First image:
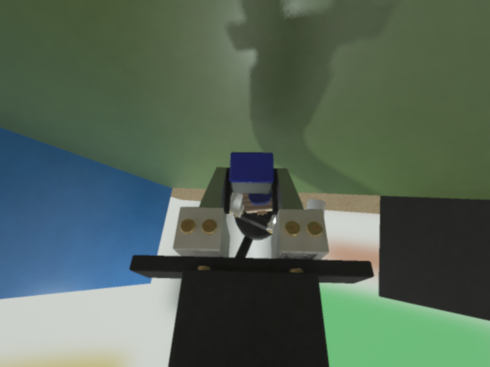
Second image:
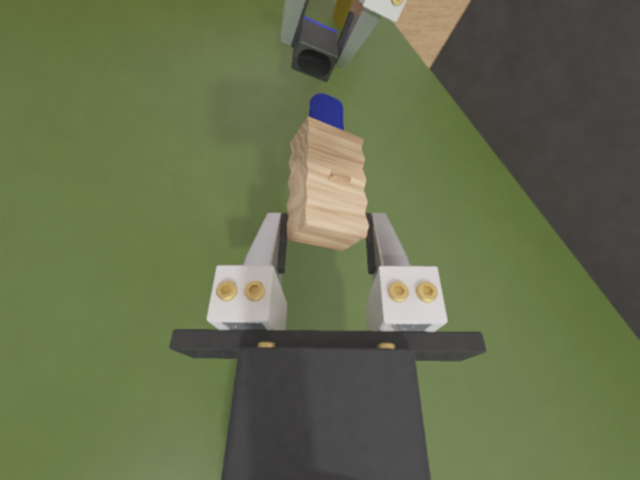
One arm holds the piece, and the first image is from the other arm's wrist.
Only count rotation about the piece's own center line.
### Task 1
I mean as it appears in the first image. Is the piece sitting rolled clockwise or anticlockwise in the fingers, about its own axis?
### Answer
Anticlockwise

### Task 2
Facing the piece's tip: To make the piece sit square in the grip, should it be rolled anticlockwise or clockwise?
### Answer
Clockwise

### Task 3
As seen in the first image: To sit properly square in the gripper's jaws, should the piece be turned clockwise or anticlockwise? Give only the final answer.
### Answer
Clockwise

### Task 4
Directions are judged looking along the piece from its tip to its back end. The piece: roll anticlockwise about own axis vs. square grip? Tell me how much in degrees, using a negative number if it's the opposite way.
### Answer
29.5
